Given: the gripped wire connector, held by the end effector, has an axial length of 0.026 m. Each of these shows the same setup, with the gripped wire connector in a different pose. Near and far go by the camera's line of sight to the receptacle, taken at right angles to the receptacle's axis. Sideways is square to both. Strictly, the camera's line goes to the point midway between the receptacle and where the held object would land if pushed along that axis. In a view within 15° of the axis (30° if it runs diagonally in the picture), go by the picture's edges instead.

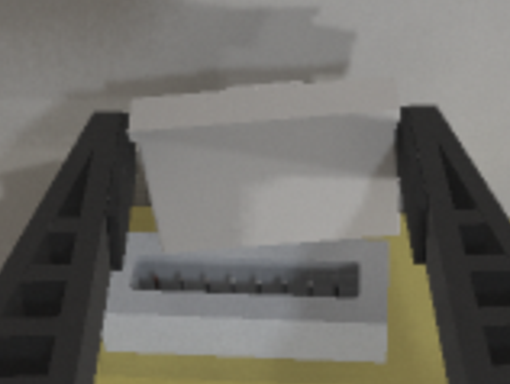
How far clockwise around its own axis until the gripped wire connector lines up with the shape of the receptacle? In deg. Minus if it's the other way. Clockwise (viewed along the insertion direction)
5

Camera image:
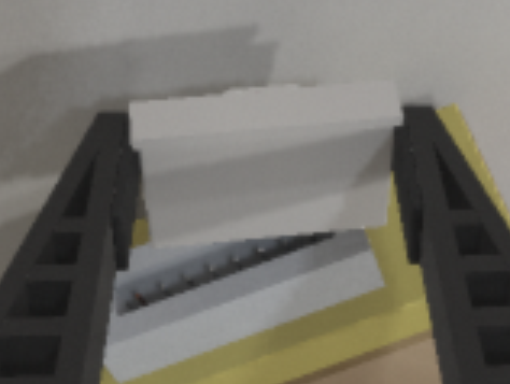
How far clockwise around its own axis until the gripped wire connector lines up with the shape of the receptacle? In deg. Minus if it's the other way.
-8

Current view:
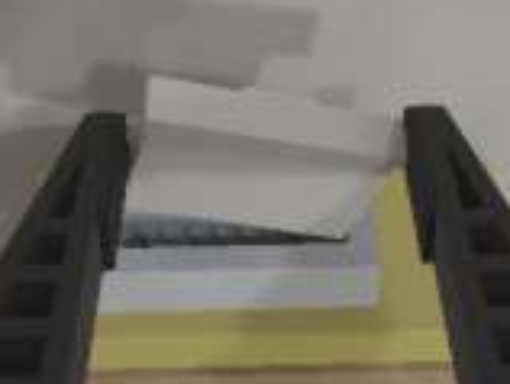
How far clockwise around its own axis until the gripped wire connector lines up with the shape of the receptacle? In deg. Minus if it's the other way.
0

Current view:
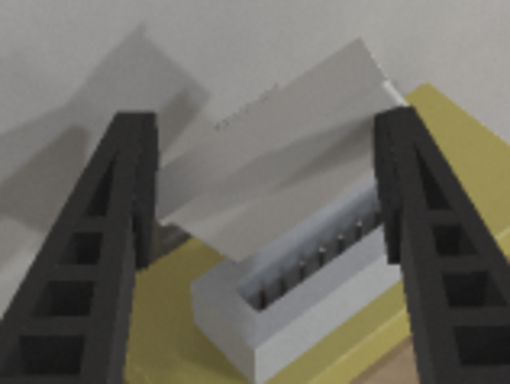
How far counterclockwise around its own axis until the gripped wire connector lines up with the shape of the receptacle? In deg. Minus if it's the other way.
18

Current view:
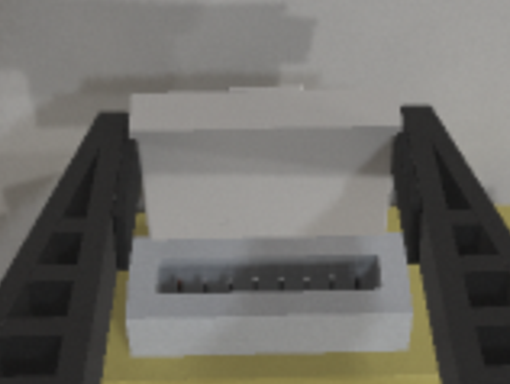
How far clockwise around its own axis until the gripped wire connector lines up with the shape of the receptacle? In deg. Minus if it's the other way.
0

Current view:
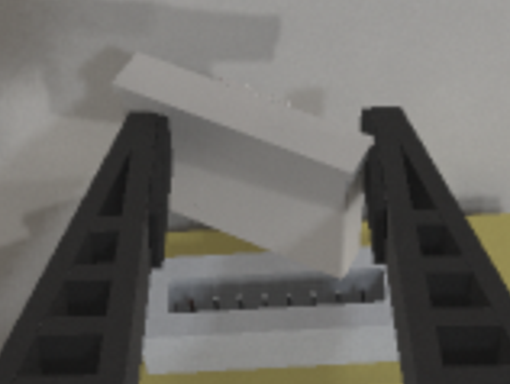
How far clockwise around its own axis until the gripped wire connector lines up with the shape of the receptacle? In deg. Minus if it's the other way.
-28

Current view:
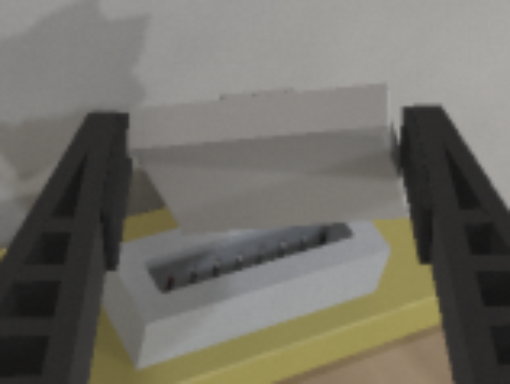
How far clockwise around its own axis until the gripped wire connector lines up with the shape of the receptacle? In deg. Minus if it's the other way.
-33

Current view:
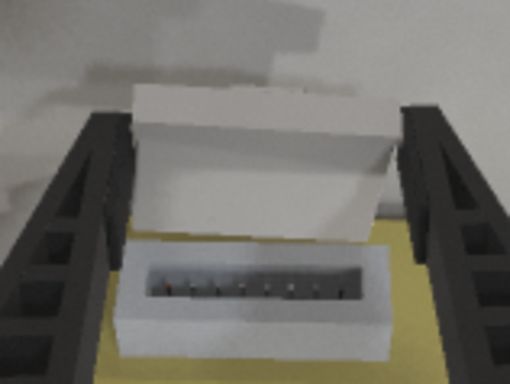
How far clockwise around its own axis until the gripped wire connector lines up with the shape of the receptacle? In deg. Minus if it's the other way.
3
